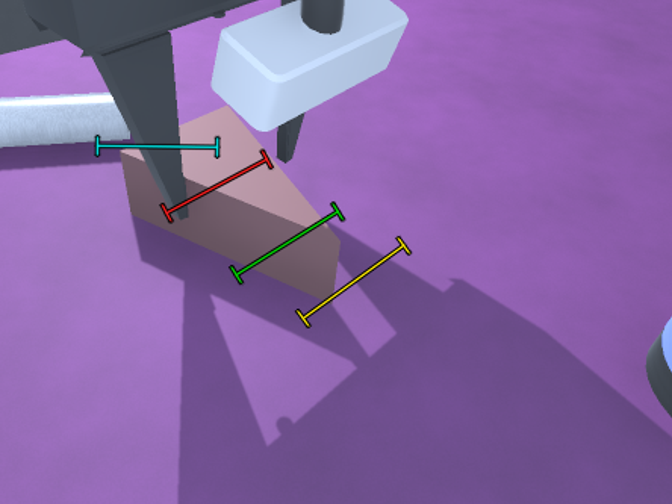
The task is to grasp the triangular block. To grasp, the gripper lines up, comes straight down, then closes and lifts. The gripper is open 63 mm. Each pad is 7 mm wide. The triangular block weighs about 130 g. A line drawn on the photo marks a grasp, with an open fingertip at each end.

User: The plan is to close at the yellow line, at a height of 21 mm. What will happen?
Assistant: The fingers miss it, and close on air.
